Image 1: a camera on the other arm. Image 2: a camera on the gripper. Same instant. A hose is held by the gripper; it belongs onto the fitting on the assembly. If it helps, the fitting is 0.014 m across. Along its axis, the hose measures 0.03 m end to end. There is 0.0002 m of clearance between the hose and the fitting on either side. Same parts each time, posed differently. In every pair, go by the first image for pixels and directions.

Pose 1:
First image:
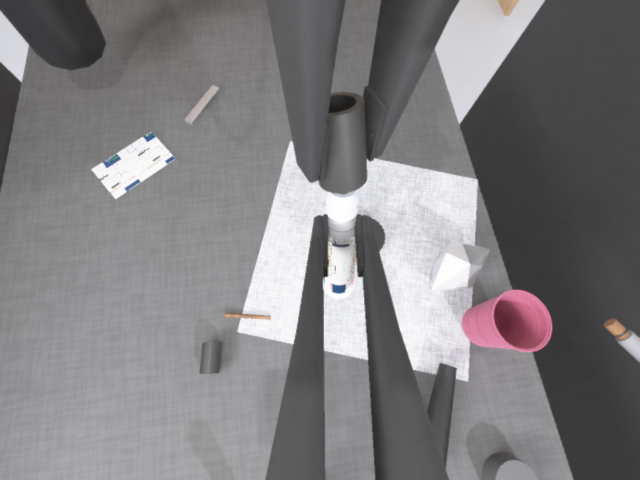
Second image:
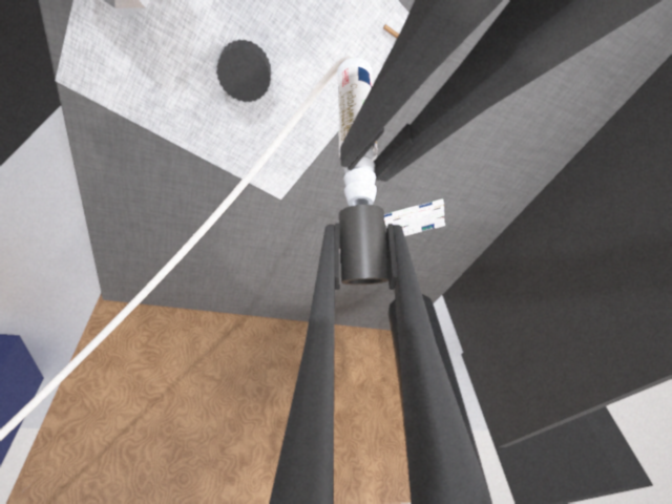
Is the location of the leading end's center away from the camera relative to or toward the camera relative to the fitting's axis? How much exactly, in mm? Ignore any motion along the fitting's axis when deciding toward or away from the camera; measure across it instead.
0.0 mm
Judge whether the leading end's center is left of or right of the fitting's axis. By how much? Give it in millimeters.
left, 0.1 mm
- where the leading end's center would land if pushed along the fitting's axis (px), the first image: (342, 188)

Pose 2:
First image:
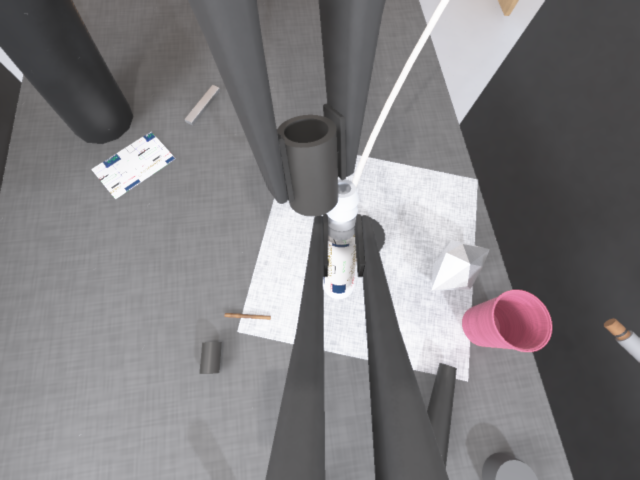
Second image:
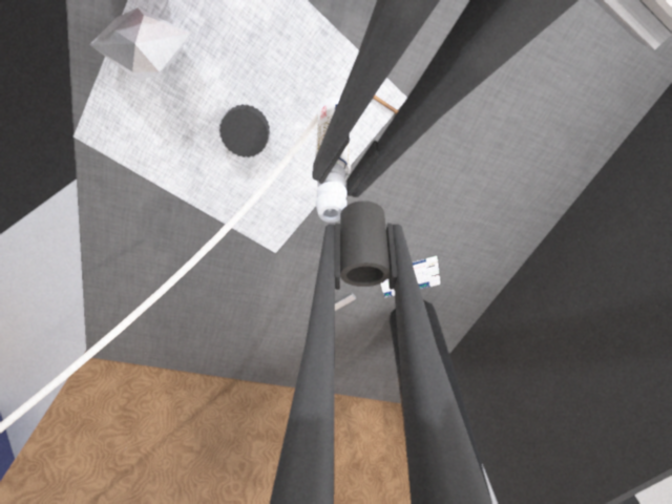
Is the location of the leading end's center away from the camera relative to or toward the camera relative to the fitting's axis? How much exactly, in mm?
toward, 7.5 mm
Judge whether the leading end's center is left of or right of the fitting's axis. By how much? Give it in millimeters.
left, 11.5 mm
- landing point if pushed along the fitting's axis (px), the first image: (314, 202)

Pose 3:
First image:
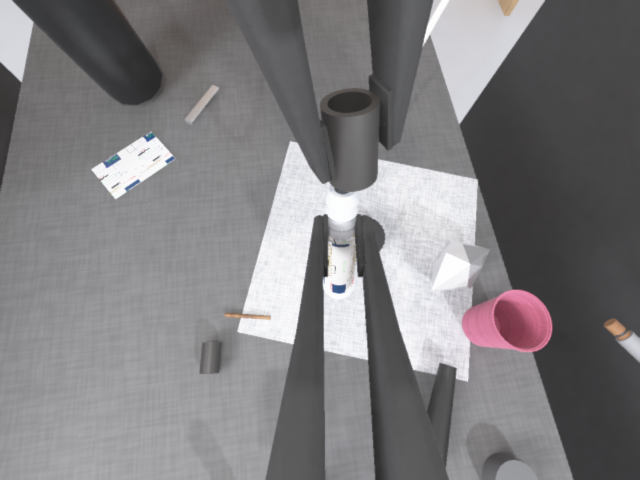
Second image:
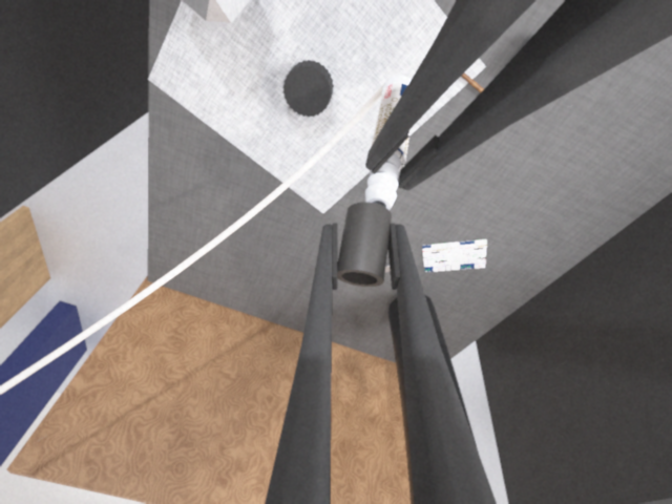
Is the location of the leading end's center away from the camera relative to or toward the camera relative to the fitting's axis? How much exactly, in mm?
away, 0.5 mm
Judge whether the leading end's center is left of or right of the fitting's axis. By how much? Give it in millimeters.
right, 3.7 mm
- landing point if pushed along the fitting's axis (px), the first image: (351, 187)

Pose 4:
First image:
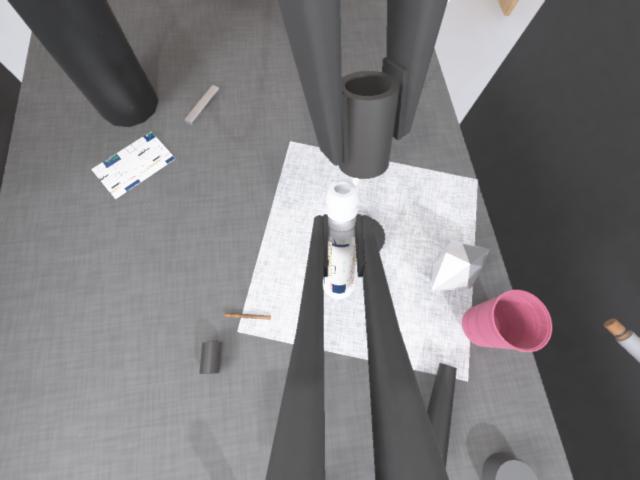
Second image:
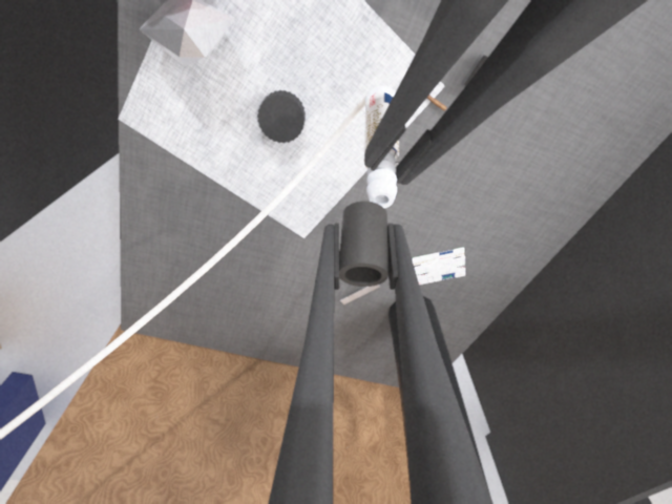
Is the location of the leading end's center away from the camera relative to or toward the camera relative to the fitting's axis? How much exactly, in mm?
away, 2.6 mm
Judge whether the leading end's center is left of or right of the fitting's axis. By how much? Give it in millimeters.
right, 7.4 mm
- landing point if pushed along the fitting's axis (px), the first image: (361, 184)

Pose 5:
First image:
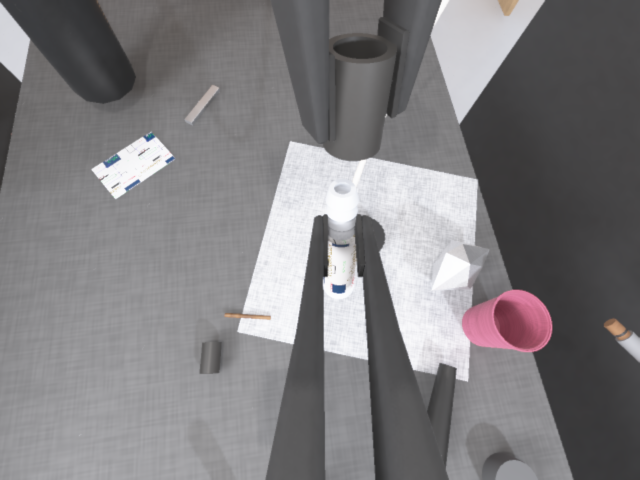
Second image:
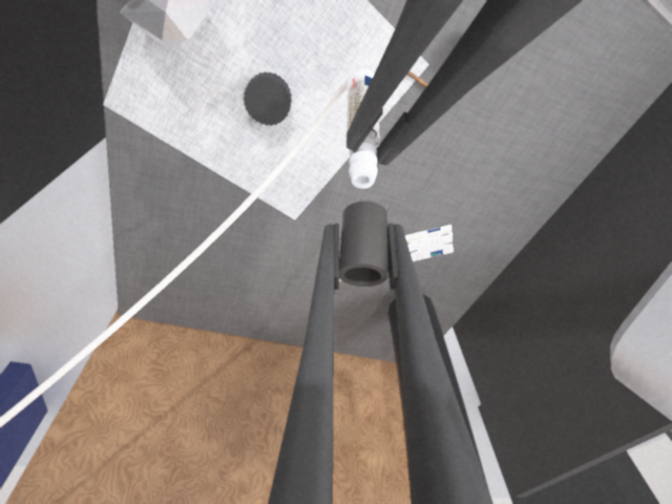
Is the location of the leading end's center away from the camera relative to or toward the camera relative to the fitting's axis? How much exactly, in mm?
toward, 4.6 mm
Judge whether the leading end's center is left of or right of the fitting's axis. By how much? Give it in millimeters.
right, 2.4 mm
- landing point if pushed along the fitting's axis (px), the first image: (348, 196)

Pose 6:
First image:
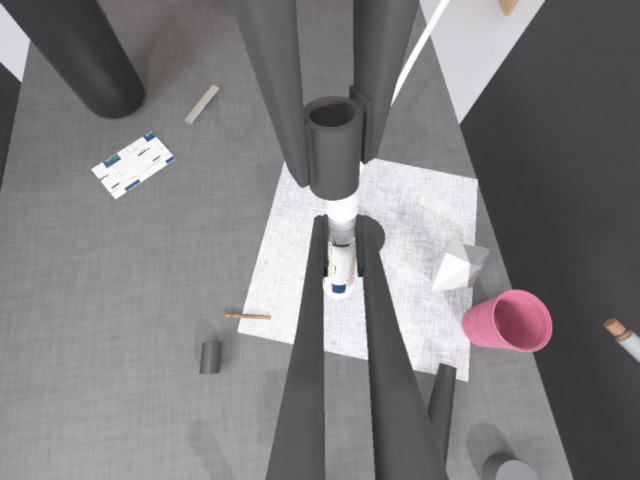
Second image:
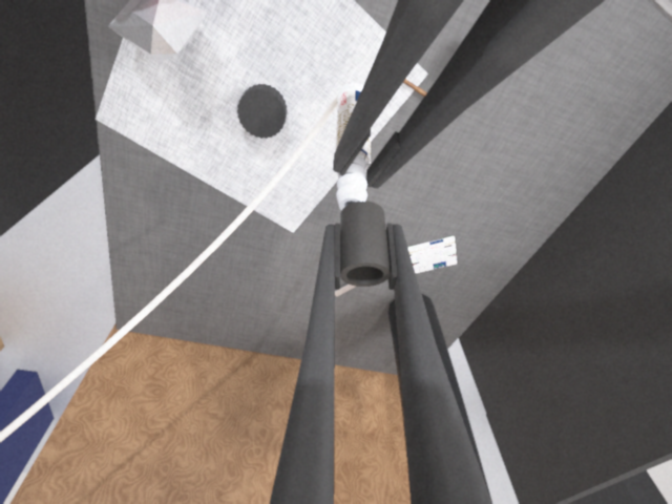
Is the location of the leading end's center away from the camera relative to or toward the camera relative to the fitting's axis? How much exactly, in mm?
toward, 3.6 mm
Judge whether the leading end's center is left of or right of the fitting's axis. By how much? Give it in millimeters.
left, 3.5 mm
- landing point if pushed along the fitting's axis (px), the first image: (333, 194)
